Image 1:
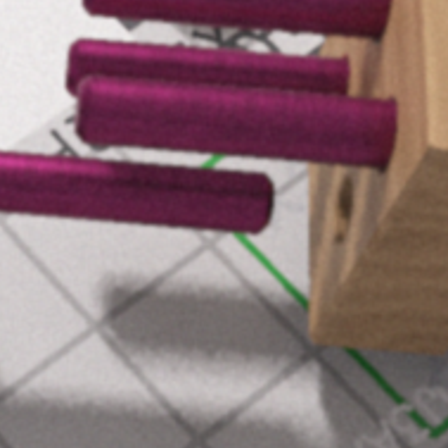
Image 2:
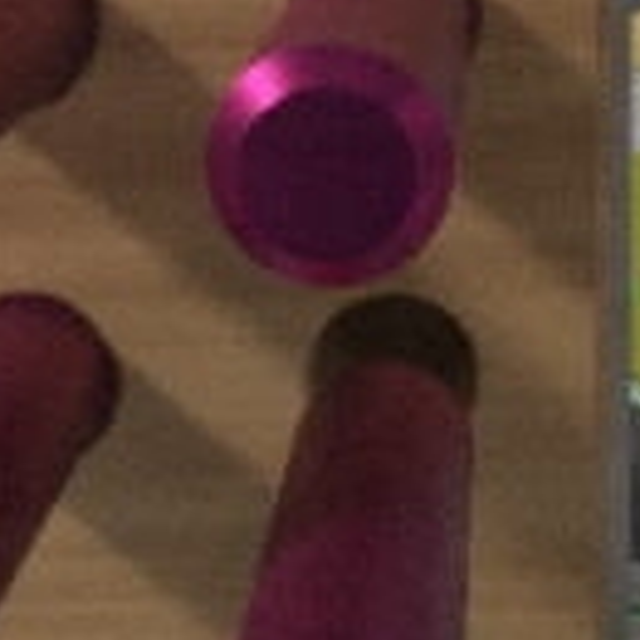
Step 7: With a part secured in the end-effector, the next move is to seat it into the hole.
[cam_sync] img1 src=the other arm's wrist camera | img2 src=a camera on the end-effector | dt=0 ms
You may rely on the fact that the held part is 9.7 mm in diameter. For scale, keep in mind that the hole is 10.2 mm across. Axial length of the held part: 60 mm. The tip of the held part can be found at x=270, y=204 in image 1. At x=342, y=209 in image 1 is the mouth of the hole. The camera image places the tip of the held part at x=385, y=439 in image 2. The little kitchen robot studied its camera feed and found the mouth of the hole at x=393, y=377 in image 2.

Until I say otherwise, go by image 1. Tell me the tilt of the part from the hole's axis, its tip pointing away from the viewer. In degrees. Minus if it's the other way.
0

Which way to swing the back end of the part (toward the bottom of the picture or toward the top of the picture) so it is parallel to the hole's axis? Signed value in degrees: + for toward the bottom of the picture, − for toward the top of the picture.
0

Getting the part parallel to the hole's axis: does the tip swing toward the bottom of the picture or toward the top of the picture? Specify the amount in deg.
0 degrees
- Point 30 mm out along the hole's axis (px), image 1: x=143, y=192
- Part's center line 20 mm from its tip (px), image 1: x=137, y=193
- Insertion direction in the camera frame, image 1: [0.99, 0.09, -0.05]
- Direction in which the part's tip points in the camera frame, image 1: [0.99, 0.09, -0.05]
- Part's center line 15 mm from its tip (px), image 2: x=369, y=541
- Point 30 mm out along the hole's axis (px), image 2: x=362, y=572
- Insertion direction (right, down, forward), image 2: [-0.01, -0.27, 0.96]
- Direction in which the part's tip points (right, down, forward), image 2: [-0.01, -0.27, 0.96]
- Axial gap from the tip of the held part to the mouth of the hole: 10.9 mm
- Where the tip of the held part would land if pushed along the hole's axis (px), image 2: x=395, y=379
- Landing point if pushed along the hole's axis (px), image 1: x=342, y=210
